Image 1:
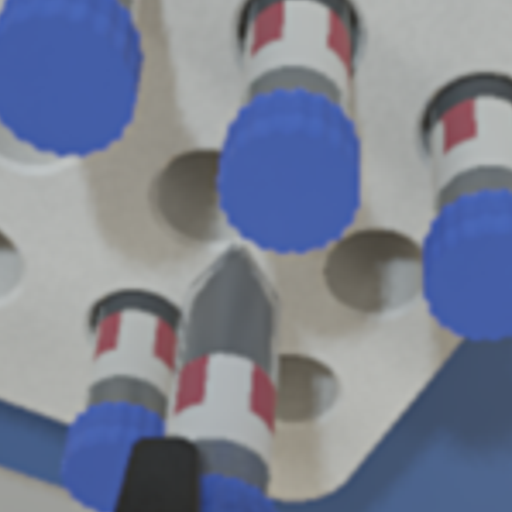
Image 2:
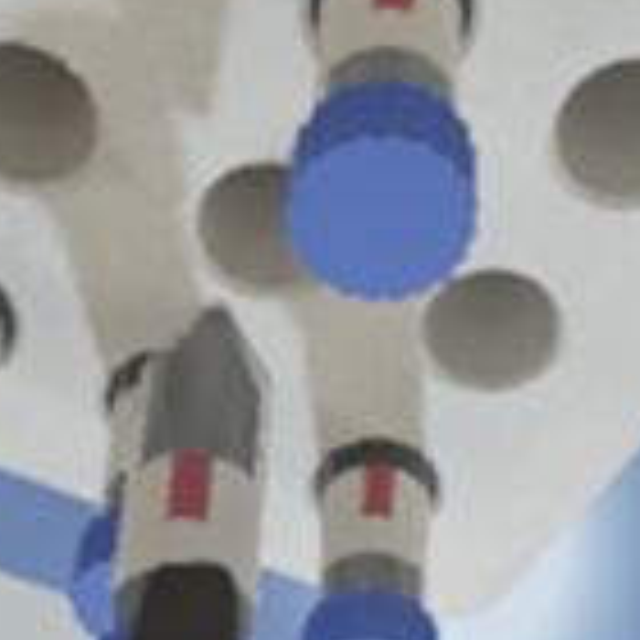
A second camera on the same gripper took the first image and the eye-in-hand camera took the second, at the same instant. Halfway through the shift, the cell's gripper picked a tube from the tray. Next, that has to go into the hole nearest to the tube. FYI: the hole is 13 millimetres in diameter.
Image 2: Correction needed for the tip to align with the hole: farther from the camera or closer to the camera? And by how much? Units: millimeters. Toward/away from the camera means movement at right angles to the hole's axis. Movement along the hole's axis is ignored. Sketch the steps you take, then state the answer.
Image 2: tip at (214, 311), hole at (267, 232)
Image 1: tip at (237, 252), hole at (209, 201)
Let g be the gap along the axis, d the offset away from image 2's camera, and s the offset to the right in image 2
s ≈ -3.9 mm
In image 2 it looks 6.8 mm out along the axis: 0.6 g + 0.8 d + 0.02 s = 6.8
In image 1 it looks 4.9 mm out along the axis: 0.6 g - 0.8 d = 4.9
Solving: g = 9.8 mm, d = 1.2 mm
Answer: closer, 1.2 mm
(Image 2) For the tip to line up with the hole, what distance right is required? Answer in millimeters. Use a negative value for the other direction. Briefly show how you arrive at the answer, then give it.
Tip at (214, 311), hole at (267, 232)
Gap along the axis ≈ 9.8 mm
Pushed straight in, it lands at (223, 237)
Its miss has a component of 43.8 px left
Scale that way ≈ 11.36 px/mm
Offset = 43.8 / 11.36 = 3.9 mm
Answer: 3.9
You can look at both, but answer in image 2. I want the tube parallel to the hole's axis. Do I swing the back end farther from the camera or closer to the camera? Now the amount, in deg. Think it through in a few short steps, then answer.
Tip at (214, 311)
20 mm back along its center line: (197, 478)
If it were straight, that would be at (195, 477)
The difference has a component of 1.3 px farther from the camera
At about 9.27 px/mm, that's 1.3 / 9.27 = 0.1 mm
Its back end leans asin(0.1 / 20) = 0° that way
Answer: 0°
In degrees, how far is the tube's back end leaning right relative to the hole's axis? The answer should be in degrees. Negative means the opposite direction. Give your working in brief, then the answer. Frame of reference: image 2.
Tip at (214, 311)
20 mm back along its center line: (197, 478)
If it were straight, that would be at (195, 477)
The difference has a component of 1.7 px right
At about 12.68 px/mm, that's 1.7 / 12.68 = 0.1 mm
Its back end leans asin(0.1 / 20) = 0° that way
Answer: 0
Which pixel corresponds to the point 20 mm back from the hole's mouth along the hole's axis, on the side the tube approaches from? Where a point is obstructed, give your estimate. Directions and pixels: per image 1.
(196, 316)
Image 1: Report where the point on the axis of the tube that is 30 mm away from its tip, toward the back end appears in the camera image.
(219, 444)
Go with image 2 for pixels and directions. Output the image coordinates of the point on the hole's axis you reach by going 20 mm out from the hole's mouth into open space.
(253, 386)
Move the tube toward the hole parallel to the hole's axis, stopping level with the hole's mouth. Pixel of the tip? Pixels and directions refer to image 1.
(242, 197)
